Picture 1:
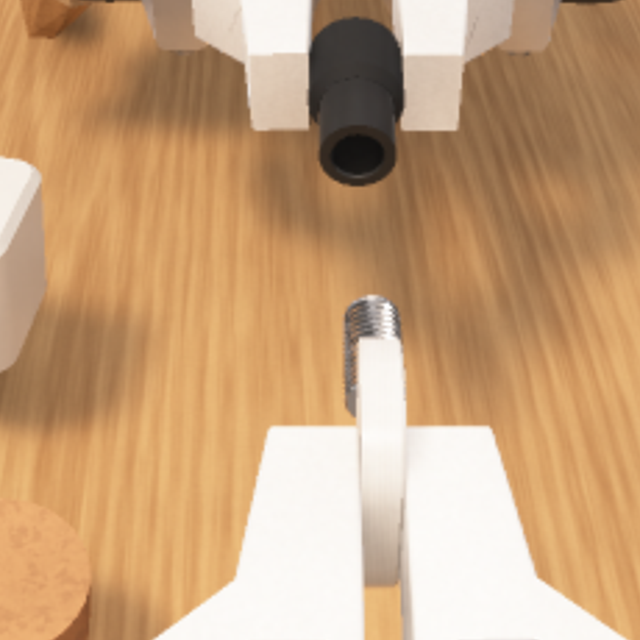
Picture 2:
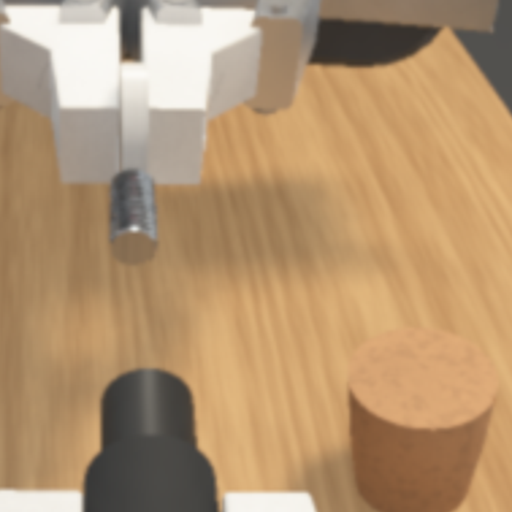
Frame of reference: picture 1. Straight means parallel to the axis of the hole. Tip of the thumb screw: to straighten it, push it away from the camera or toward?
Toward

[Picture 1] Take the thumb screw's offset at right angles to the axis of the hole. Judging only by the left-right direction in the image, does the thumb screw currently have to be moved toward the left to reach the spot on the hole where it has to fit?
Yes

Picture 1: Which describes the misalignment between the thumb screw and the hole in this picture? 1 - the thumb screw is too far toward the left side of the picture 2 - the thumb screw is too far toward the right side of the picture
2

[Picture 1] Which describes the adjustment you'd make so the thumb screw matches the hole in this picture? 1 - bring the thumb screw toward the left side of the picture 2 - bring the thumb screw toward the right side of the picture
1

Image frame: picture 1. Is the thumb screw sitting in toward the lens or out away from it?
in

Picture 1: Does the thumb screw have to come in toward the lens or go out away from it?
out

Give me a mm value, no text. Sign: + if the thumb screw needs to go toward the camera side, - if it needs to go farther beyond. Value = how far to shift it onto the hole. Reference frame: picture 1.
-0.8
